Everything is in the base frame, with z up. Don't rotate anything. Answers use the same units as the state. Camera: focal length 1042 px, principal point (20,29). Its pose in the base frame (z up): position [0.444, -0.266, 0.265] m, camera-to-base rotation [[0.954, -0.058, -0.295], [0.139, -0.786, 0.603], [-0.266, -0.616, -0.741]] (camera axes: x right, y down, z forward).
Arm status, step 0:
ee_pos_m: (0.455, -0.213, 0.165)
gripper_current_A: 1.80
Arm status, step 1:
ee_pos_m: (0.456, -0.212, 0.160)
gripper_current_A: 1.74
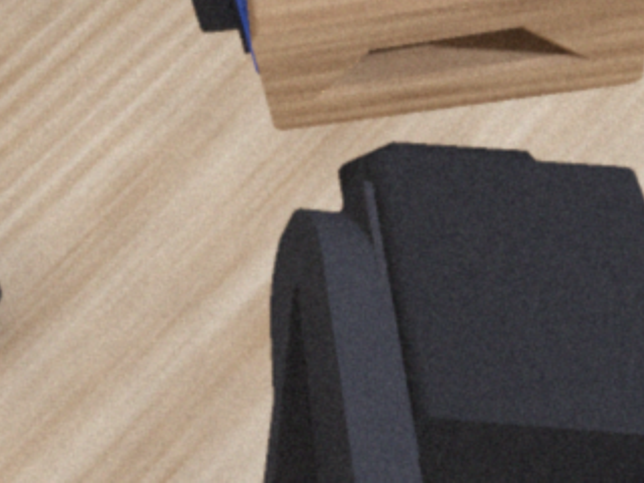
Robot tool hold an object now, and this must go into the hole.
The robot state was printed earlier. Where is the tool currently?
(0.456, -0.212, 0.160)
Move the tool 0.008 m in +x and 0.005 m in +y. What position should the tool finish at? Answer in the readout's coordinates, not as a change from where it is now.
(0.464, -0.207, 0.160)
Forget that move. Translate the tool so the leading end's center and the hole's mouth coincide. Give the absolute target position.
(0.456, -0.201, 0.163)
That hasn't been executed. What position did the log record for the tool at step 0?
(0.455, -0.213, 0.165)
